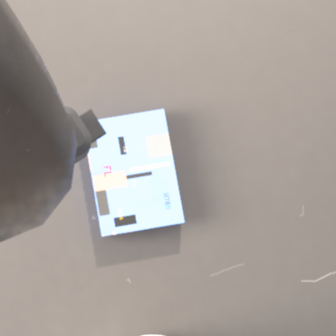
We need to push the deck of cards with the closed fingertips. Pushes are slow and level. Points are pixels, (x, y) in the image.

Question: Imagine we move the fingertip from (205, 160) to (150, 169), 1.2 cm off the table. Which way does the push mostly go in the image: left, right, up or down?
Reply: left

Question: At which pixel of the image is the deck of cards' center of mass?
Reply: (132, 173)

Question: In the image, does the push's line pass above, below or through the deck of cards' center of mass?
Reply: Through it

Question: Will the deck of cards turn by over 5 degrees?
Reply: No.
